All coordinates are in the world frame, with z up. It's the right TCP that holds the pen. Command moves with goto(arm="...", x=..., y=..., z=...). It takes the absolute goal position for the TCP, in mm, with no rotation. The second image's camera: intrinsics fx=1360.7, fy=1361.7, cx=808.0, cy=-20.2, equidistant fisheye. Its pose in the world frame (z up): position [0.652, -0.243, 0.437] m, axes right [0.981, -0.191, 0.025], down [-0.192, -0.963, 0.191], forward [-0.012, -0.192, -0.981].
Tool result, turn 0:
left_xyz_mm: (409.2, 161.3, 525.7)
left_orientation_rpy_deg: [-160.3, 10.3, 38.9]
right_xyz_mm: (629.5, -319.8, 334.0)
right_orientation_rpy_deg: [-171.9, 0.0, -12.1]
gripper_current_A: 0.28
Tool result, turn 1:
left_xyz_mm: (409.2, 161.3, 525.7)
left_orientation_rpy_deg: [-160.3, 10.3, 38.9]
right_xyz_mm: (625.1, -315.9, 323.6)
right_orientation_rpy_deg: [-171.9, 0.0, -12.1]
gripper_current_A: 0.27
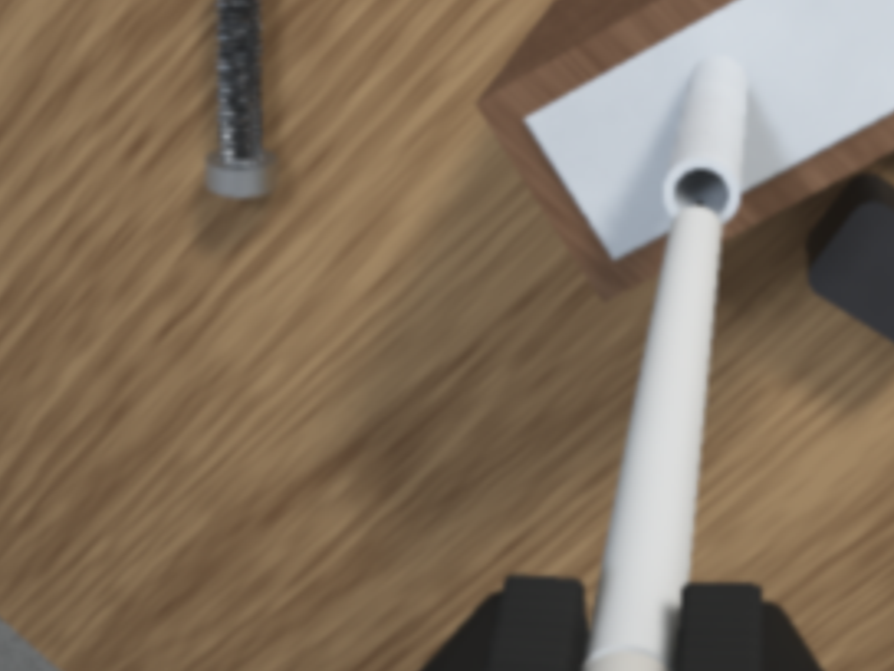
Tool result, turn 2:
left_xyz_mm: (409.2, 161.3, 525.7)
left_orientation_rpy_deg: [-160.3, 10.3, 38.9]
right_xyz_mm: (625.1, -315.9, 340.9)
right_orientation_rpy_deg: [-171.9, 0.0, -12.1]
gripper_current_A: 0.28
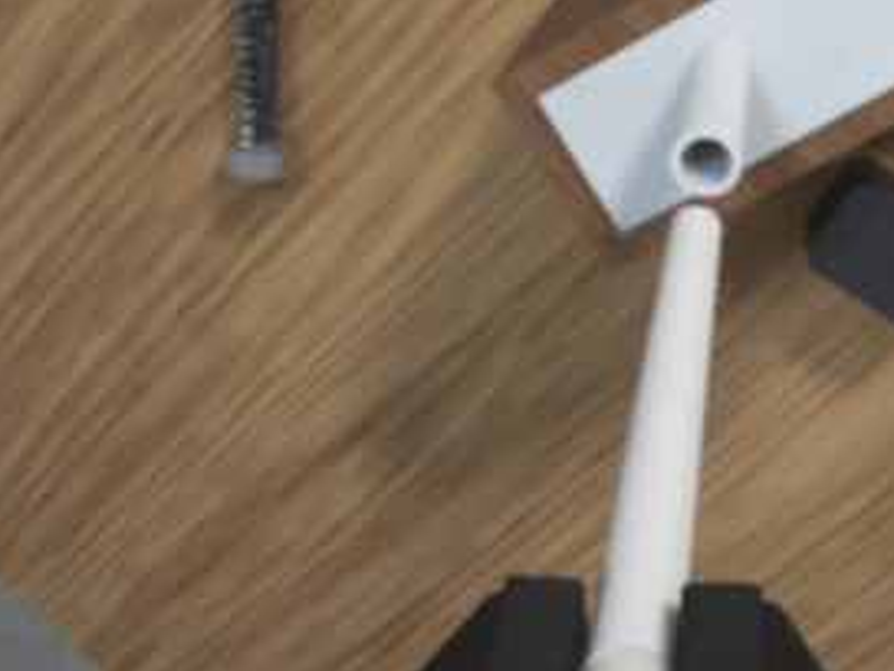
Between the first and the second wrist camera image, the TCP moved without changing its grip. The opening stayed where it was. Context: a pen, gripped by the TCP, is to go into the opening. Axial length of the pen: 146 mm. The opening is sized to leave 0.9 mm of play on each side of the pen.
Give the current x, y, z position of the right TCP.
(625.1, -315.9, 340.9)

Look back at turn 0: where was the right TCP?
(629.5, -319.8, 334.0)
